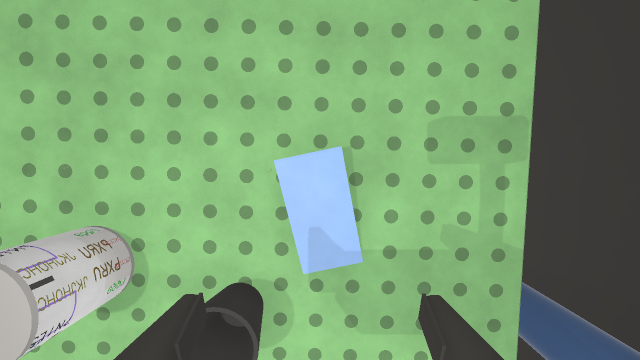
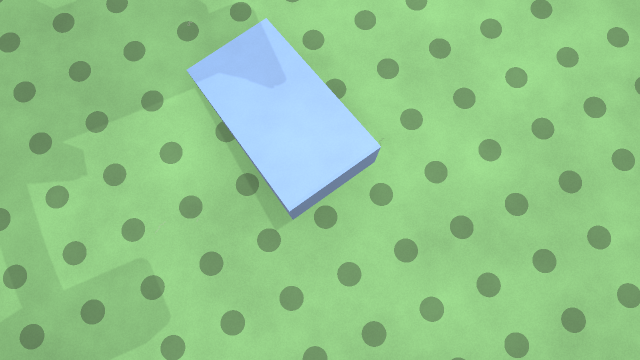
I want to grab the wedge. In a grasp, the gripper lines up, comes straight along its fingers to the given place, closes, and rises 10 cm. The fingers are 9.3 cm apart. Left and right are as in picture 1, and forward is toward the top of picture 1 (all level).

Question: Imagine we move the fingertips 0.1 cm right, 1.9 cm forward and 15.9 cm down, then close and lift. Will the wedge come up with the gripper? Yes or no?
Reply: Yes
